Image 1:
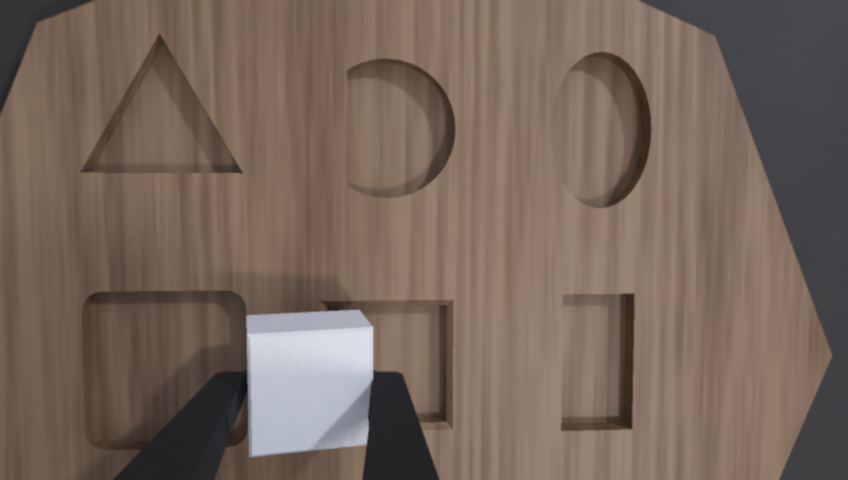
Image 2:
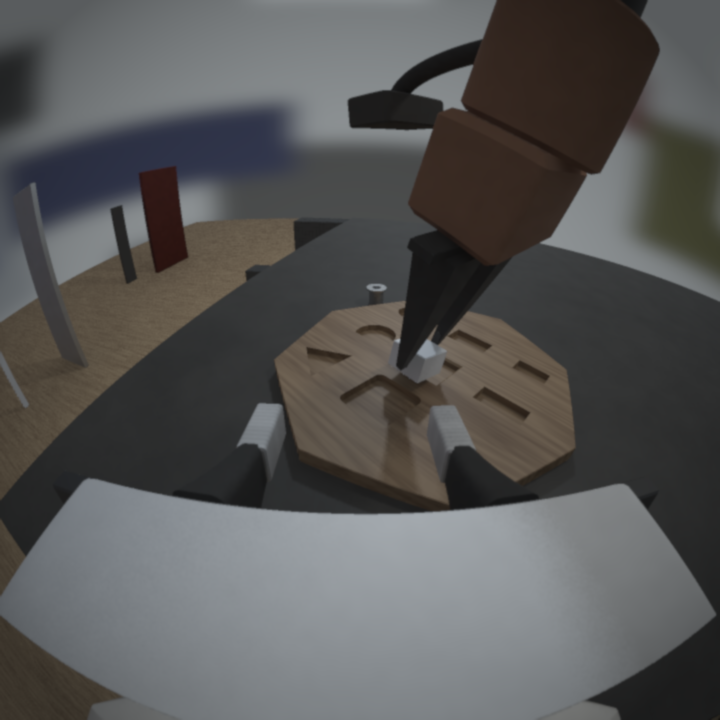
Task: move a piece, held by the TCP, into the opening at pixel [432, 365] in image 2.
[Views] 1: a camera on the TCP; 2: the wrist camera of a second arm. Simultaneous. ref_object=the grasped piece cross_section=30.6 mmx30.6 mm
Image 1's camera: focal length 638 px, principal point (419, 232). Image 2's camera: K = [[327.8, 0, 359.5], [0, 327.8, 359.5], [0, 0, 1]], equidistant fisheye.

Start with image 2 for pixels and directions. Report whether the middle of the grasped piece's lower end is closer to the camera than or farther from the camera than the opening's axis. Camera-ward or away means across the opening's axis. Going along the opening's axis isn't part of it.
Closer

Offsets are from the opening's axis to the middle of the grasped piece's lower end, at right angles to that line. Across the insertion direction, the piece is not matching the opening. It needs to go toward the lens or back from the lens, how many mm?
Back from the lens, 18.1 mm.

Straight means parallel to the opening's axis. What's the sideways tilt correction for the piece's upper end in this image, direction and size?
Left, 8.6°

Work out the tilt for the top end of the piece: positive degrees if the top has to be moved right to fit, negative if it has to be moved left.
-8.6°

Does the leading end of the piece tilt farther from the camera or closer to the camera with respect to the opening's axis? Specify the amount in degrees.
7.8° closer

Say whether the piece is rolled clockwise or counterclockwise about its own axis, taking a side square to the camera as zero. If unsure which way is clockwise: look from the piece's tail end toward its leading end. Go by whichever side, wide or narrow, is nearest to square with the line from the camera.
Clockwise

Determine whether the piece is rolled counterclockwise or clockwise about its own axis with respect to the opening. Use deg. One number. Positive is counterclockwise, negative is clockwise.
0.0

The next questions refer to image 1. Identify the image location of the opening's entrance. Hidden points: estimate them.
(387, 366)

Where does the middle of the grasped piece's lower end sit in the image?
(304, 365)

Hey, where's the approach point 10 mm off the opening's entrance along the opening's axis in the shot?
(387, 375)

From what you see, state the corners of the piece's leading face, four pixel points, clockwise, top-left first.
(249, 317), (356, 311), (356, 411), (251, 421)

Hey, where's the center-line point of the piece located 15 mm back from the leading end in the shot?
(309, 383)

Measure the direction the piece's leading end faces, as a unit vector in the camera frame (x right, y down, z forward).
[-0.26, -0.10, 0.96]

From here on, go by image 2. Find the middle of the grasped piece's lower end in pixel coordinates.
(413, 369)

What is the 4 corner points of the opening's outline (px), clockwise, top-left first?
(403, 364), (428, 349), (460, 366), (436, 384)

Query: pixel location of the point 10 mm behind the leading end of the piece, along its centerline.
(417, 358)

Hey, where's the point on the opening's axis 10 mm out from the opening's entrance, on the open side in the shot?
(434, 355)

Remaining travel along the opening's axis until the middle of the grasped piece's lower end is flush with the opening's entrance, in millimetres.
6.5 mm

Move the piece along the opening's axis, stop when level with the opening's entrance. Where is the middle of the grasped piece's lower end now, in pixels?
(413, 375)

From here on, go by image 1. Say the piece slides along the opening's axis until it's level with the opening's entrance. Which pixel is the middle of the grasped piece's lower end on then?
(306, 360)

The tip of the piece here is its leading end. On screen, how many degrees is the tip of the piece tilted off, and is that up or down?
2.9°, up
